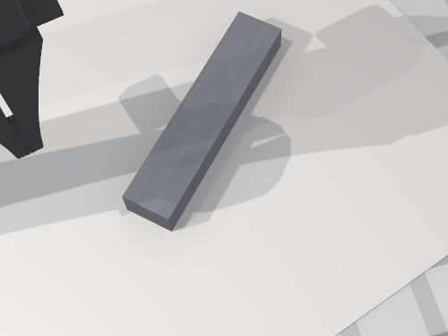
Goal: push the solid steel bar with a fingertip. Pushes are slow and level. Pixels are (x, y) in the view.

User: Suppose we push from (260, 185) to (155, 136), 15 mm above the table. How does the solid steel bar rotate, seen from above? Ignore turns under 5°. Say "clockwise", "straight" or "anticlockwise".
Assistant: clockwise
